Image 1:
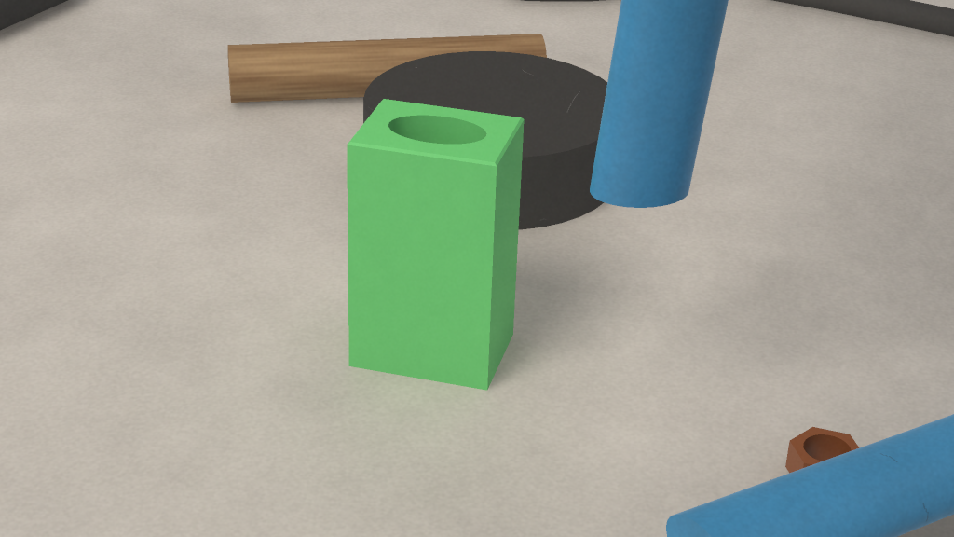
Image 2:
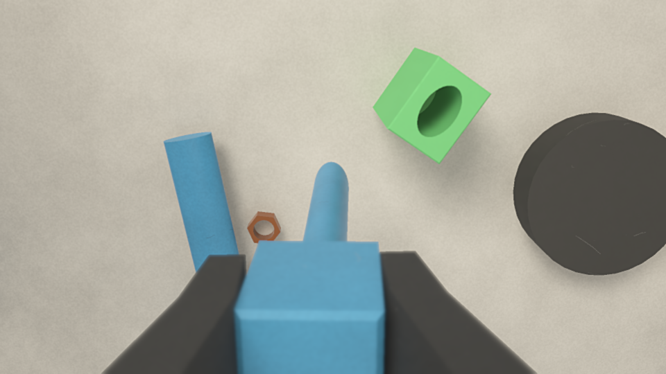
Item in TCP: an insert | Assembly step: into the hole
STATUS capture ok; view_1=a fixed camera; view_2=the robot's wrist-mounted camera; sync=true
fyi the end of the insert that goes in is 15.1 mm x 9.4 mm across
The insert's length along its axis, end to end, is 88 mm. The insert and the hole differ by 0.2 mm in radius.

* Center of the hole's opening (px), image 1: (437, 129)
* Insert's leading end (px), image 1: (639, 190)
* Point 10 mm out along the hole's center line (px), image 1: (438, 68)
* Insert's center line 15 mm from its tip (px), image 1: (657, 96)
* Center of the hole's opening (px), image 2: (439, 111)
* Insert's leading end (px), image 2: (331, 188)
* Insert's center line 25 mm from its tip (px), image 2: (327, 221)
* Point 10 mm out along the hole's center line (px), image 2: (447, 117)
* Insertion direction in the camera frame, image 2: [-0.04, -0.26, 0.97]
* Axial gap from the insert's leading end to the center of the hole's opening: 0.7 mm
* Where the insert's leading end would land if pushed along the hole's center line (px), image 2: (331, 187)
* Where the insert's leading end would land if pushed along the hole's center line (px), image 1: (639, 194)
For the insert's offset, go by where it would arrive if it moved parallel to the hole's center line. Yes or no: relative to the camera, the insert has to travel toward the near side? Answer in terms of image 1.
No
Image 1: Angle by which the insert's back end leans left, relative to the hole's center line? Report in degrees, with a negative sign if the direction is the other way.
-4
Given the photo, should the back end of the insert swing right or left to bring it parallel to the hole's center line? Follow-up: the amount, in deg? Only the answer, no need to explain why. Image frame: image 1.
4° left
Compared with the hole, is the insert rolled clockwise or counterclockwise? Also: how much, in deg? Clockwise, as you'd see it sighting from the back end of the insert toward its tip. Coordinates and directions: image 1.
35° counterclockwise
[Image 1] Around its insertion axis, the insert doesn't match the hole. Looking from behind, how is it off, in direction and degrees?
Counter-clockwise by 35°
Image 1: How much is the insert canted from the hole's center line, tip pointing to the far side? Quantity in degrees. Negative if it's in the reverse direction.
3
